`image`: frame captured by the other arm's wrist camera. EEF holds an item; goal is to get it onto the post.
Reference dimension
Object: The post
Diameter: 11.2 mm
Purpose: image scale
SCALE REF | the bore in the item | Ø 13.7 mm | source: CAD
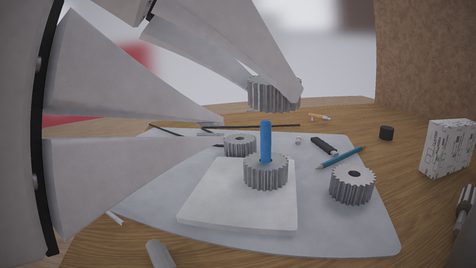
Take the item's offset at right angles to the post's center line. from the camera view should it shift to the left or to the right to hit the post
to the left
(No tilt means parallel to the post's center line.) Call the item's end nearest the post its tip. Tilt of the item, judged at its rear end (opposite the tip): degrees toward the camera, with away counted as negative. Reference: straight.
8.8°
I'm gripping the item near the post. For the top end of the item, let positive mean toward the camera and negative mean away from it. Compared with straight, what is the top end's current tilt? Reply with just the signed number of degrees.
8.8
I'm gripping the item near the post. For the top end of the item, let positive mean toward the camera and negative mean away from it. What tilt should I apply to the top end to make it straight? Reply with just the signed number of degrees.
-8.8
